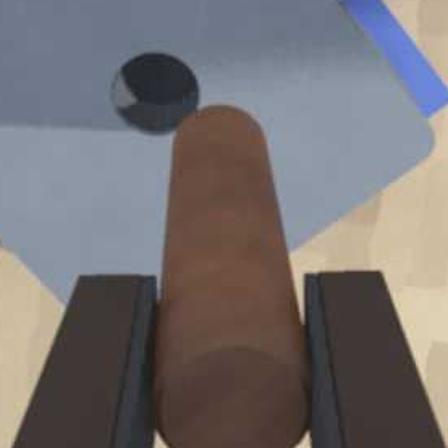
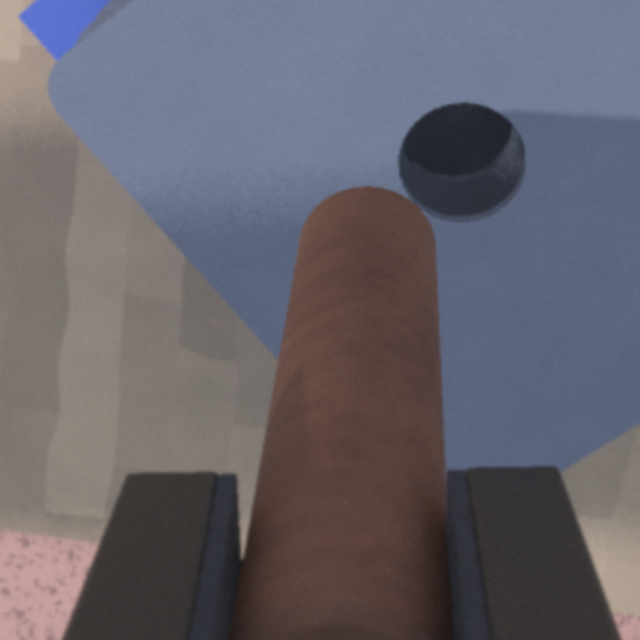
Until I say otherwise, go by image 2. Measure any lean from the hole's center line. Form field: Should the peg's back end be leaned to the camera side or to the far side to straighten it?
The back end should be leaned 2° to the camera side.

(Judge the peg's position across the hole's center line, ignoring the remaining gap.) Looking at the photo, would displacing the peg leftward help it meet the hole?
No

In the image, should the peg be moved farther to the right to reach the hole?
Yes

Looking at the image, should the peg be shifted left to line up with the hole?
No
